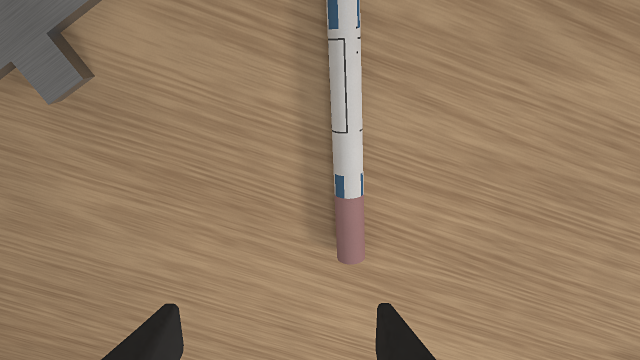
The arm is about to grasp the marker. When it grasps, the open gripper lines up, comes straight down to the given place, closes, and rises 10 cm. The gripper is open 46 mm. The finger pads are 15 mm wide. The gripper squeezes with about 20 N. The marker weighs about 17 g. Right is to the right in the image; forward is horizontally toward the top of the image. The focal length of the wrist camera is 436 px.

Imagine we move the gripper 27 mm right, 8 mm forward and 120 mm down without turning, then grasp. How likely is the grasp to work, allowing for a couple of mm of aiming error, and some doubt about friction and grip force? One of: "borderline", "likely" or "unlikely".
unlikely

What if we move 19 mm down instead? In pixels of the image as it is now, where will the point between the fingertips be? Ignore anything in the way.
(285, 281)

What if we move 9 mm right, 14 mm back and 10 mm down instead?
(318, 345)
